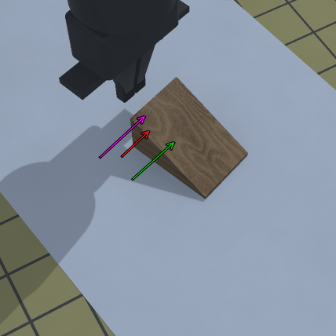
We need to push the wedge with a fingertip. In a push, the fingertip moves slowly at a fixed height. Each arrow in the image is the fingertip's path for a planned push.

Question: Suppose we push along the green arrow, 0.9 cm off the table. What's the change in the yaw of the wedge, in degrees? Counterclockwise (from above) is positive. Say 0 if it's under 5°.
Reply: 0
